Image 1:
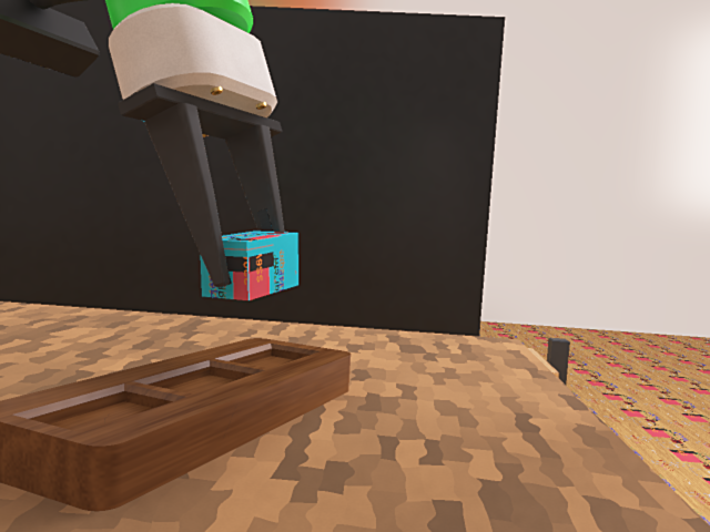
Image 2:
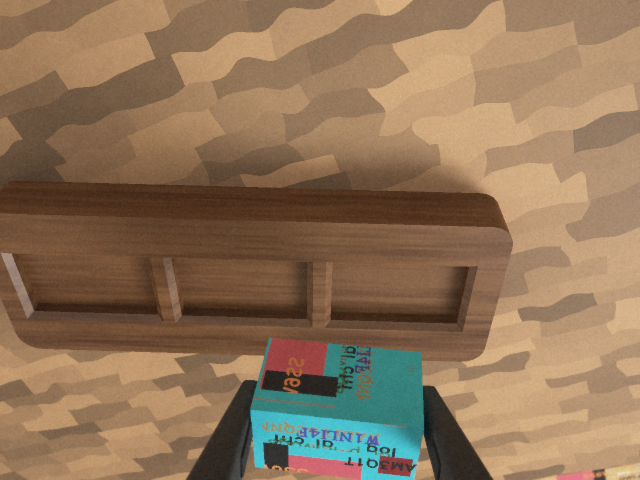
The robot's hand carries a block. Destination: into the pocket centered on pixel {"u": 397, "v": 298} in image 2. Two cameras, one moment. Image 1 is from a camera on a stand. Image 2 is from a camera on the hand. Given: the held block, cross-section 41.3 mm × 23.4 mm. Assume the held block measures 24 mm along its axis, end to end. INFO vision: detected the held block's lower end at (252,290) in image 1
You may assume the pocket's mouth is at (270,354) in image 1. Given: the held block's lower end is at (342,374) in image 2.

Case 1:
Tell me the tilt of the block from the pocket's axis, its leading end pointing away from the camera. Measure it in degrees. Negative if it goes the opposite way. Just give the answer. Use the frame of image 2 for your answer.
2
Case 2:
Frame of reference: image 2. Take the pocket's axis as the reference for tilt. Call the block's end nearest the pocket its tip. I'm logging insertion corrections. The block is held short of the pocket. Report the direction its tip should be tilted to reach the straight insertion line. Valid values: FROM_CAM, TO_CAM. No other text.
TO_CAM
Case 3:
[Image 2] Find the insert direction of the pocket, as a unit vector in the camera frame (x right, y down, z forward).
[0.03, -0.60, 0.80]
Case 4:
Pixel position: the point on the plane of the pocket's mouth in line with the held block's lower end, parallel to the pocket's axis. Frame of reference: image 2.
(342,296)
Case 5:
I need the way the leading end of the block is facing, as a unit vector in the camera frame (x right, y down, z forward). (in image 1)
[0.00, 0.99, 0.16]
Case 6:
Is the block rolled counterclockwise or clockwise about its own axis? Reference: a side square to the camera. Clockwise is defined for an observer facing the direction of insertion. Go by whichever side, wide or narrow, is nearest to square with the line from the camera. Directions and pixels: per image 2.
counterclockwise
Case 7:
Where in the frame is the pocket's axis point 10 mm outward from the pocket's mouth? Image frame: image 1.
(271,334)
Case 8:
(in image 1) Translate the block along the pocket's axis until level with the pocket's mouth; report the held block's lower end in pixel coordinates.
(249,361)
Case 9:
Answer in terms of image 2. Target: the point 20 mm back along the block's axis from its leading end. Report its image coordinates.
(336,434)
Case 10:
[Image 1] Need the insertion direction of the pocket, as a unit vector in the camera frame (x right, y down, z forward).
[-0.06, 0.99, 0.09]
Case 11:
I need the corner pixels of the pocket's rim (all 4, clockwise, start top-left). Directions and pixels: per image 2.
(332,266), (470,270), (457,327), (330,324)
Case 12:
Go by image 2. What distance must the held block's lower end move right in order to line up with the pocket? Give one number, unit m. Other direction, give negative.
0.0178
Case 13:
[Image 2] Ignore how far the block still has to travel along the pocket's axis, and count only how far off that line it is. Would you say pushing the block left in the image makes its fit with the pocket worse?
Yes
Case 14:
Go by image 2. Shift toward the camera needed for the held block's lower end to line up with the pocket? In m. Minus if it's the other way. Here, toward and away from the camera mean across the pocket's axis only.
-0.0020
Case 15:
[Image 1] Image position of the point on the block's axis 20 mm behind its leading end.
(251,245)
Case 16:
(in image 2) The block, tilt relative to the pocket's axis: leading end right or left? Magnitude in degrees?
right, 5°
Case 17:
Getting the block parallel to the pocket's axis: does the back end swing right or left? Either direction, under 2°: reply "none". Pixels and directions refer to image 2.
right
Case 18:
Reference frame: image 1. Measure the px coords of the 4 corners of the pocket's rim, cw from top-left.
(221,358), (271,344), (315,351), (268,367)
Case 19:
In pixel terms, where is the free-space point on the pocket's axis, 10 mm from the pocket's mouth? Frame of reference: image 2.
(400,320)
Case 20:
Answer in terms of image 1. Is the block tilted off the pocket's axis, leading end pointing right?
yes
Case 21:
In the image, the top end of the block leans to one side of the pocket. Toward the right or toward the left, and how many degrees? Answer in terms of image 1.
Toward the left, 4°
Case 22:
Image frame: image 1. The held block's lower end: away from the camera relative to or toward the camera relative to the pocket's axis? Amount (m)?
toward, 0.0152 m
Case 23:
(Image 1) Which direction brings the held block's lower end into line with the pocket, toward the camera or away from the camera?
away
